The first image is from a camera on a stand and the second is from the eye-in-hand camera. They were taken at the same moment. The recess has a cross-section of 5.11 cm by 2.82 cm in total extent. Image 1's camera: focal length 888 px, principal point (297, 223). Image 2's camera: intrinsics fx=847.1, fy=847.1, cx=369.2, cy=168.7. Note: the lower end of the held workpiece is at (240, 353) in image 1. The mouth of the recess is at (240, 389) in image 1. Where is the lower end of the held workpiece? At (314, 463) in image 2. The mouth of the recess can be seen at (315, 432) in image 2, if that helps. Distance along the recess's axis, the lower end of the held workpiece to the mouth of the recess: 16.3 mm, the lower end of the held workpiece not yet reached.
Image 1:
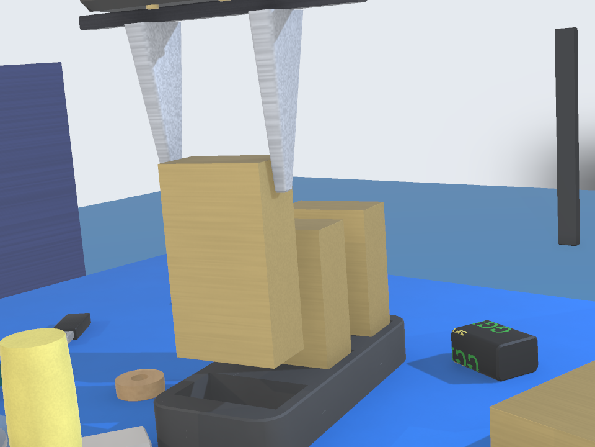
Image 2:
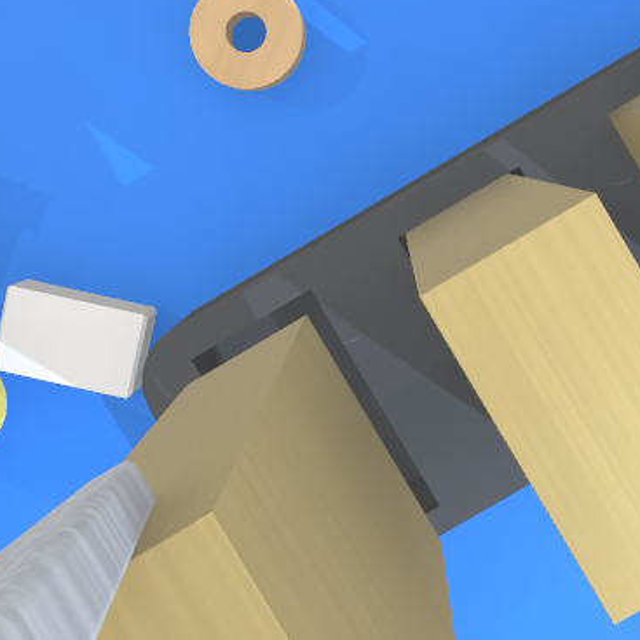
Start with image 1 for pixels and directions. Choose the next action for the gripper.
Move the held workpiece 1.1 mm left. Then guide it straight in.
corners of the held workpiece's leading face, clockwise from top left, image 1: (176, 357), (210, 339), (303, 349), (274, 368)
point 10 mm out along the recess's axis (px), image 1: (239, 367)
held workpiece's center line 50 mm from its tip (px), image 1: (230, 239)
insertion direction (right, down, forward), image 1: [0.07, 0.98, 0.18]
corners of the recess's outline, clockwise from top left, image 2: (191, 359), (310, 289), (439, 505), (320, 575)
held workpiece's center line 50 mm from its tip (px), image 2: (279, 613)
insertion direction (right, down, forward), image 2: [0.02, -0.03, 1.00]
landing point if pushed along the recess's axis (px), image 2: (321, 433)
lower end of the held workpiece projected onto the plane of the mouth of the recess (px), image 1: (243, 389)

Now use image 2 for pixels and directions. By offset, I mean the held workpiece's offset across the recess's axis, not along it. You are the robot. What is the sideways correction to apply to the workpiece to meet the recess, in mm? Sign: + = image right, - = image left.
-1.1 mm
